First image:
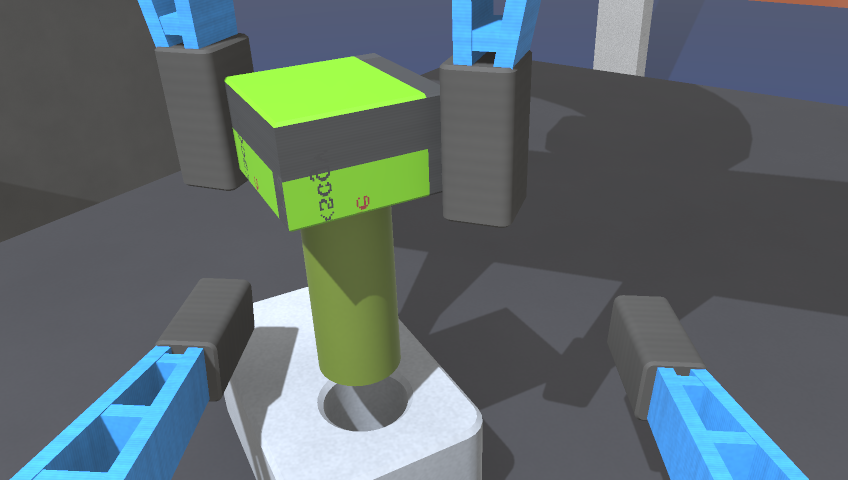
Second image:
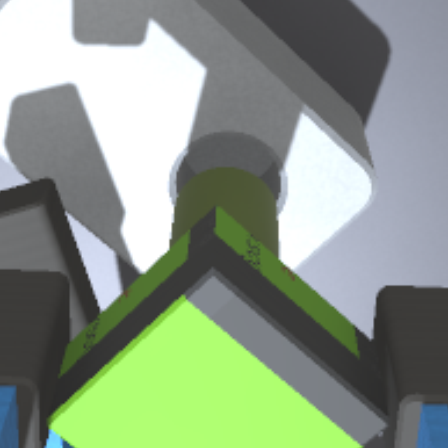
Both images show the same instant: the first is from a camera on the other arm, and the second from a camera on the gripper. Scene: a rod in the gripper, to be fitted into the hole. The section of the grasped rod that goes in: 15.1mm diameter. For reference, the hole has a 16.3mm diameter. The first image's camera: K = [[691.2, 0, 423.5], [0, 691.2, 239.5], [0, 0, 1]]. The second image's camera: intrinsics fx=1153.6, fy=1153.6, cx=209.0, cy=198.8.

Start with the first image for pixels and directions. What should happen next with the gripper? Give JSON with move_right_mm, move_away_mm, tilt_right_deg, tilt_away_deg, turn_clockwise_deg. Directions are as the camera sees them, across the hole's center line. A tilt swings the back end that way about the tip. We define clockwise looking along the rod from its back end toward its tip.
{"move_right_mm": 0.3, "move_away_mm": 0.1, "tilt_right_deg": 0, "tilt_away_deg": 0, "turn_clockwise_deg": 0}
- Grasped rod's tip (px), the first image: (360, 358)
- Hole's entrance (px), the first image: (365, 396)
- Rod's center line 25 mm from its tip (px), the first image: (348, 240)
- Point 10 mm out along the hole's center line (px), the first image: (361, 355)
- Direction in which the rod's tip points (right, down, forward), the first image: [0.03, 0.87, 0.48]
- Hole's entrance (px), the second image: (228, 187)
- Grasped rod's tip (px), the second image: (225, 214)
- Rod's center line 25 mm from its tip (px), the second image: (222, 299)
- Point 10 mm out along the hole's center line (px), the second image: (227, 215)
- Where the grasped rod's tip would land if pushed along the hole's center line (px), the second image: (226, 188)
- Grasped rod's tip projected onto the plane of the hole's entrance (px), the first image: (363, 397)
